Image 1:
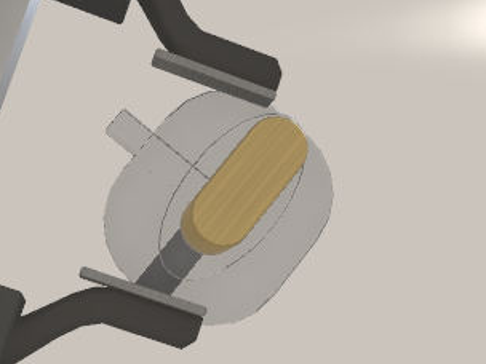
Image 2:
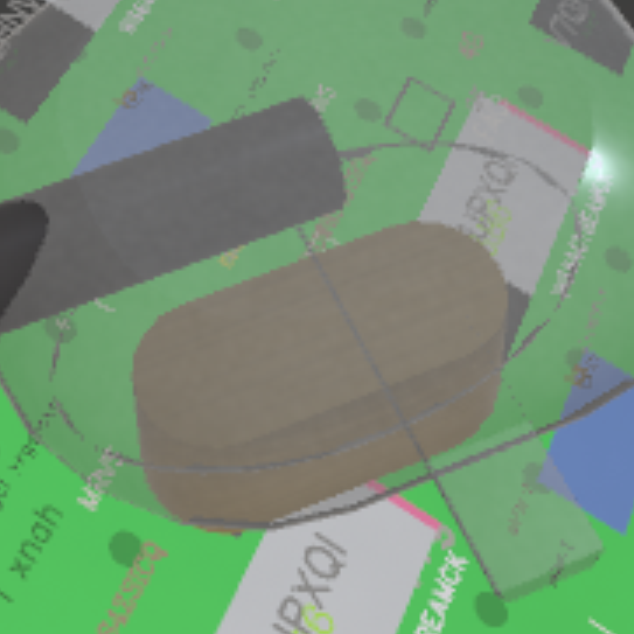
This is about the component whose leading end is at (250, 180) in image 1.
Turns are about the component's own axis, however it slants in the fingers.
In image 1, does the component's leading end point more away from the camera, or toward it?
Toward

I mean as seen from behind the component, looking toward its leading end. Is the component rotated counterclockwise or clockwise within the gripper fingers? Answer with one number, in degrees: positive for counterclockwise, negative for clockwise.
21

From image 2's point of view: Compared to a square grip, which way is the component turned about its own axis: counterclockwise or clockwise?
Counterclockwise

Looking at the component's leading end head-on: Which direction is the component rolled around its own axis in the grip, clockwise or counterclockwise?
Clockwise
